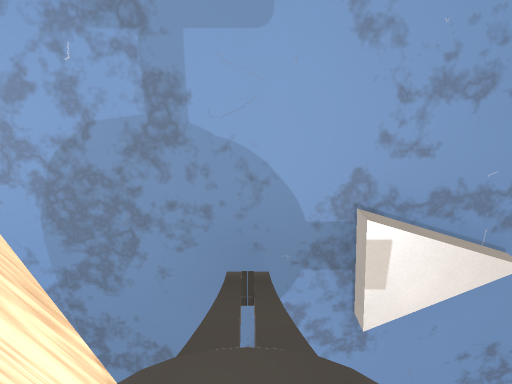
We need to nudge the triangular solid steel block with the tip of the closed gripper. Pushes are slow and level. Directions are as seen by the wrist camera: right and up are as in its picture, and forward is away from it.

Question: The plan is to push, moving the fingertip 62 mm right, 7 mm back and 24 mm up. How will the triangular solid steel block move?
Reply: It slides, and turns clockwise by about 35° (seen from above).

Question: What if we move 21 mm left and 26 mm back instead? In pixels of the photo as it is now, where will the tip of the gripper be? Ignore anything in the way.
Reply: (188, 292)
